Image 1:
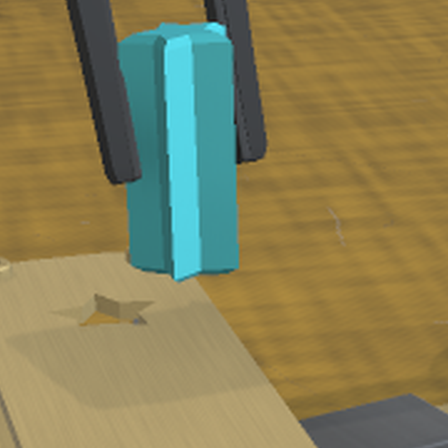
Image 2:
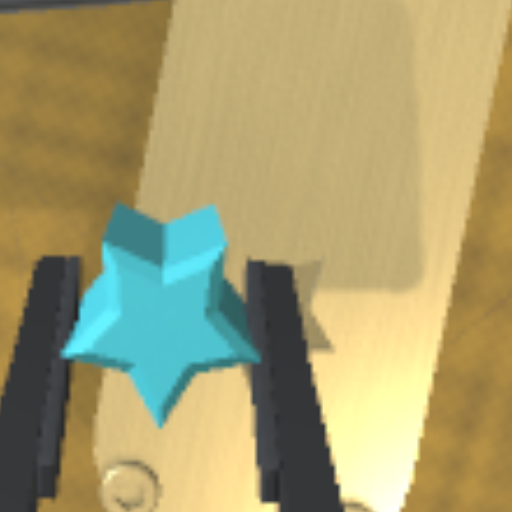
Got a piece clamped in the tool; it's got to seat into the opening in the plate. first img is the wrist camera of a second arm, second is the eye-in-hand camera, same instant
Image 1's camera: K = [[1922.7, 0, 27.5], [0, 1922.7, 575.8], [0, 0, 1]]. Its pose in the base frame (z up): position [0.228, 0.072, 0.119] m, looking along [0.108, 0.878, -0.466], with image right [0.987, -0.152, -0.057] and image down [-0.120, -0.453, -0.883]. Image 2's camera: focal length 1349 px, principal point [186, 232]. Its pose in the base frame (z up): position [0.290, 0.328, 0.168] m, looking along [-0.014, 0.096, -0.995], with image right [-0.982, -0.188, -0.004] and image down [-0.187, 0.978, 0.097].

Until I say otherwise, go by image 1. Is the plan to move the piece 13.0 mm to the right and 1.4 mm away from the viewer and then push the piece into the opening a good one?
No. That move goes the wrong way. Twist the piece 9.4° clockwise, as seen from its back end. Move the piece 13.0 mm to the left and 1.4 mm away from the viewer. Then push it straight in.
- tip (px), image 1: [189, 268]
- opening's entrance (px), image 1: [105, 312]
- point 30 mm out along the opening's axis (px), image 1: [97, 120]
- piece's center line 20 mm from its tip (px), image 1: [183, 138]
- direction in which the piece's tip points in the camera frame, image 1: [0.08, 0.89, 0.45]
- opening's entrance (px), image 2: [265, 313]
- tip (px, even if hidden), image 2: [163, 267]
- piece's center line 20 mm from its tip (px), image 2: [163, 297]
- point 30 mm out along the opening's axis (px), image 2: [283, 364]
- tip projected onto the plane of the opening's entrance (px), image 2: [165, 259]
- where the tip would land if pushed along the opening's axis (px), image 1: [189, 312]
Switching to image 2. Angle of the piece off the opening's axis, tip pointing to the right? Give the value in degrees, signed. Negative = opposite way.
-1.0
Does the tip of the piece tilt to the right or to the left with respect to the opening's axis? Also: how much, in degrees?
1.0° left
